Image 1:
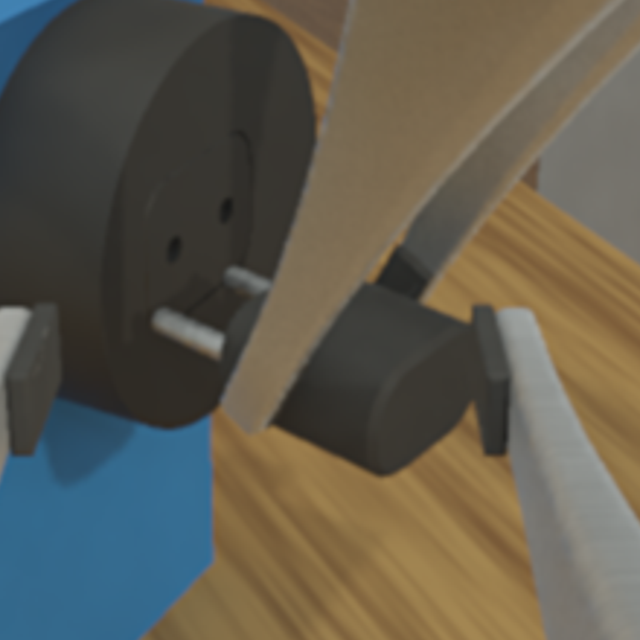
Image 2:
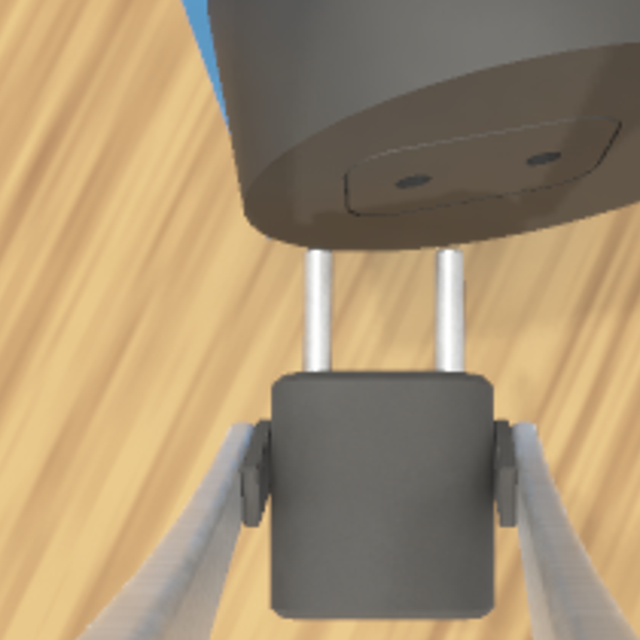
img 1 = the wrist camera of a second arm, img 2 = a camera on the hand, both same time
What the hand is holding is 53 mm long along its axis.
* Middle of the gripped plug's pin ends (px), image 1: (194, 297)
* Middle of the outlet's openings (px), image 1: (200, 229)
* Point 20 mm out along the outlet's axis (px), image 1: (294, 253)
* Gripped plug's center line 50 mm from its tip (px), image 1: (418, 396)
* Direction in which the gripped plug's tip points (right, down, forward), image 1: [-0.78, -0.34, 0.52]
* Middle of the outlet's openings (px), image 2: (478, 170)
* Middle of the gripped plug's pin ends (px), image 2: (383, 250)
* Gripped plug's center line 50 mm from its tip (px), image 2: (382, 596)
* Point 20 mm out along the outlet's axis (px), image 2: (506, 306)
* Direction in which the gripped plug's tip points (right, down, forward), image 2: [0.00, -1.00, 0.08]
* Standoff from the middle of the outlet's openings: 7.8 mm
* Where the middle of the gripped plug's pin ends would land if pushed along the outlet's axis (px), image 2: (373, 199)
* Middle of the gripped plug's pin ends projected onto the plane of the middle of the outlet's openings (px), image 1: (158, 287)
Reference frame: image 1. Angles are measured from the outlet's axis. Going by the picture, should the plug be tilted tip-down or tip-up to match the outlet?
tip-down
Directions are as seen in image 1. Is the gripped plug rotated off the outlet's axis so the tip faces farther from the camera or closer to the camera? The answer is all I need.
Farther
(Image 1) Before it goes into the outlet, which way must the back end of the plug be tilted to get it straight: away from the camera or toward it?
The back end must be tilted 9° away from the camera.
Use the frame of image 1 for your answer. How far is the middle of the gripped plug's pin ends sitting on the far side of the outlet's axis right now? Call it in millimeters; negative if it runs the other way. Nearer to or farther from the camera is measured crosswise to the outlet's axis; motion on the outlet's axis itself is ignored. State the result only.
-10.3
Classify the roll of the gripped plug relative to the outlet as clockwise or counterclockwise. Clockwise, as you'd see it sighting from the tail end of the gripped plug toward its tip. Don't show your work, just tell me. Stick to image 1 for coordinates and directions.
Counterclockwise
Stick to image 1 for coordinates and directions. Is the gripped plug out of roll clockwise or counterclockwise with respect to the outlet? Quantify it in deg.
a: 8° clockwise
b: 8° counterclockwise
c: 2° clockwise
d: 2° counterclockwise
d
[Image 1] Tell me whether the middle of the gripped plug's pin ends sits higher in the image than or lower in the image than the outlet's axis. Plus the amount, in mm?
Lower, 12.4 mm
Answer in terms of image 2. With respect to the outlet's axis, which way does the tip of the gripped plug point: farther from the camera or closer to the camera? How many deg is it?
0°
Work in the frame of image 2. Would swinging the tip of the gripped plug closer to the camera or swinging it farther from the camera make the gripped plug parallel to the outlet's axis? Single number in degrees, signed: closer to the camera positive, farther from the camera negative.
0
